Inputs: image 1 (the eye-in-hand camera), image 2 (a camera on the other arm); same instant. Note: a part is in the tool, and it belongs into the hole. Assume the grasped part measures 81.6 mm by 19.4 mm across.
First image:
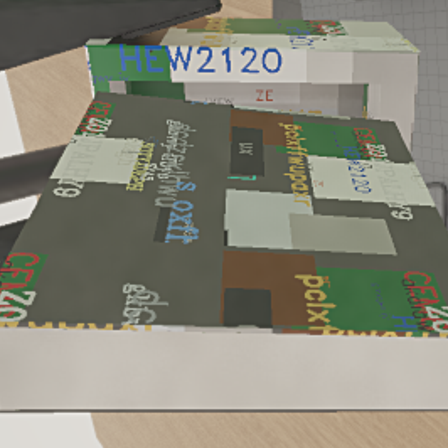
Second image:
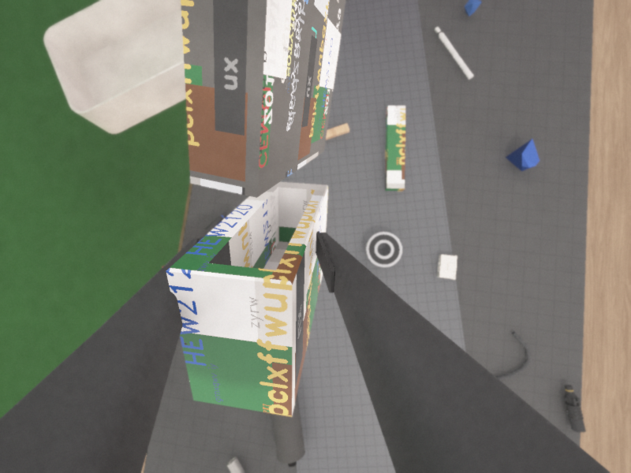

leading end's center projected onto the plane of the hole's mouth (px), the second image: [278, 216]
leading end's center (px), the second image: [277, 162]
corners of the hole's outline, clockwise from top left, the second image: [277, 187], [315, 189], [275, 270], [208, 263]
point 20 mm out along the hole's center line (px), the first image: [250, 134]

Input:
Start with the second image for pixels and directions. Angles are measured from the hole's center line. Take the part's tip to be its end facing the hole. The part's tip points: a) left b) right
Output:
a

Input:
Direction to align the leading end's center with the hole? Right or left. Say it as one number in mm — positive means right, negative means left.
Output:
-0.5
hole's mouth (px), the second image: [277, 215]
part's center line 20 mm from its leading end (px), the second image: [281, 106]

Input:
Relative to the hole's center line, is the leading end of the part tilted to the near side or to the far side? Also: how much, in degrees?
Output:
1° to the far side

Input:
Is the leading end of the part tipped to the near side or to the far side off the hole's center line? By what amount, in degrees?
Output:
1° to the far side
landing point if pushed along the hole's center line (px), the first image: [250, 116]
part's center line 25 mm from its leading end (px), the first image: [251, 179]

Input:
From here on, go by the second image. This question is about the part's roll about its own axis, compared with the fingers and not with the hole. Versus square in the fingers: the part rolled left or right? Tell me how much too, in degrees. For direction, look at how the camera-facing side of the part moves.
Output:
6° left
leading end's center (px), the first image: [250, 138]

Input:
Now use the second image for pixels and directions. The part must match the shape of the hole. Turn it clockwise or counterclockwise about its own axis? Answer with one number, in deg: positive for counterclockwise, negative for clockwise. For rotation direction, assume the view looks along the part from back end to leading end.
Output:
6
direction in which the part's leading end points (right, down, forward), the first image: [-0.15, -0.55, 0.82]
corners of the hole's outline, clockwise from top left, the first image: [108, 80], [381, 83], [377, 145], [117, 146]
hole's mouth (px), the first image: [250, 114]
